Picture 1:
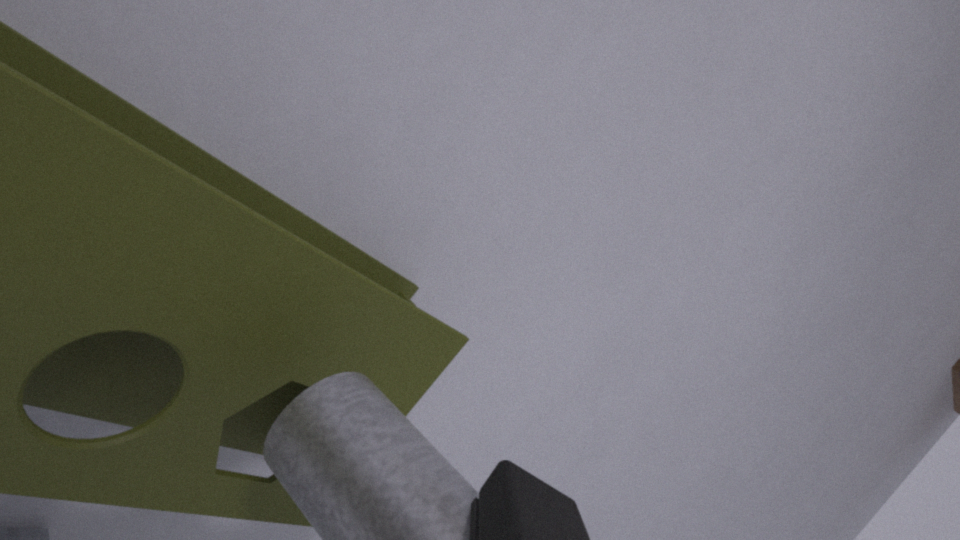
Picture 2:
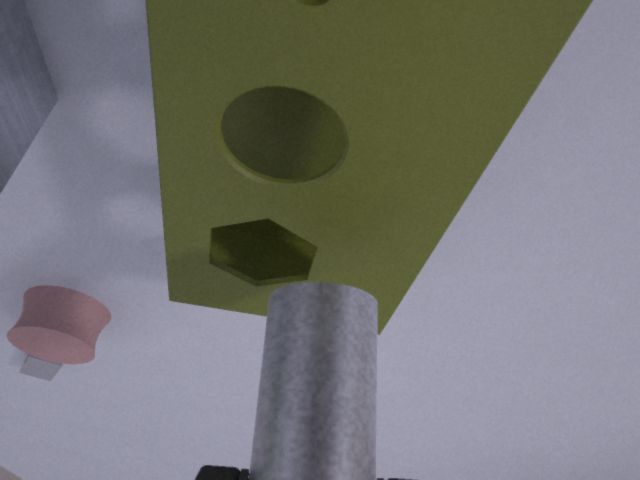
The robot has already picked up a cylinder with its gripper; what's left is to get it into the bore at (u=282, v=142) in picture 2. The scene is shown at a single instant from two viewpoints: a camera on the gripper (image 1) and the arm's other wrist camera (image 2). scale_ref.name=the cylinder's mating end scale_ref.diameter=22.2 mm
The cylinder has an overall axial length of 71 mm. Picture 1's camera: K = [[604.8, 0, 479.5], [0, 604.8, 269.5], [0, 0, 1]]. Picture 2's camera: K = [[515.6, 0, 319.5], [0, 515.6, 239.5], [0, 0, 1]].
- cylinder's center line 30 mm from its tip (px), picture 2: (313, 462)
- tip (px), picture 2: (323, 302)
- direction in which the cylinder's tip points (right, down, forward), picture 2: [0.06, -0.89, 0.45]
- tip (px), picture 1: (321, 422)
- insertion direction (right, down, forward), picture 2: [0.08, -0.79, 0.61]
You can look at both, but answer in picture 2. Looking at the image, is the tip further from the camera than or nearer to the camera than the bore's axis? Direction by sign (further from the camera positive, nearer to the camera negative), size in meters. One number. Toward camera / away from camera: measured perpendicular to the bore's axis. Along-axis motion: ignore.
0.0281
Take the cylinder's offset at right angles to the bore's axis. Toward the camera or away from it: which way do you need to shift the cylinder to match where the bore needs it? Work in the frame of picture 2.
Toward
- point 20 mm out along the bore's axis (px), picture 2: (266, 229)
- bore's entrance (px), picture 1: (109, 391)
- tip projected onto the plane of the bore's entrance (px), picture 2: (328, 243)
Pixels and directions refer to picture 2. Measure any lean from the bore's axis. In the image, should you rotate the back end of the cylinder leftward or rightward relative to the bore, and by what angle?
Leftward, 2°
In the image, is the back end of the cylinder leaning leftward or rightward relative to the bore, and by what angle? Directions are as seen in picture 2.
Rightward, 2°
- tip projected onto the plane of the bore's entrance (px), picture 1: (290, 370)
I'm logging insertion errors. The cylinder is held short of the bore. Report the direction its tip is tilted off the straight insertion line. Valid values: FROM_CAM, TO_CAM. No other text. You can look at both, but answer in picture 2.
TO_CAM
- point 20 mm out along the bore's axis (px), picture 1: (134, 481)
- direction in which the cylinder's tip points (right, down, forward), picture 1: [-0.68, -0.52, 0.51]
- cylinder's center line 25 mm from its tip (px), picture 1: (409, 526)
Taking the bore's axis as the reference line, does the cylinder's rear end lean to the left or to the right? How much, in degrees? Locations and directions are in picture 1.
right, 8 degrees
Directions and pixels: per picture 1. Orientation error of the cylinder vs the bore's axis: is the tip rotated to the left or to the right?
left
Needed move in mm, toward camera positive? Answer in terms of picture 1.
12.8 mm
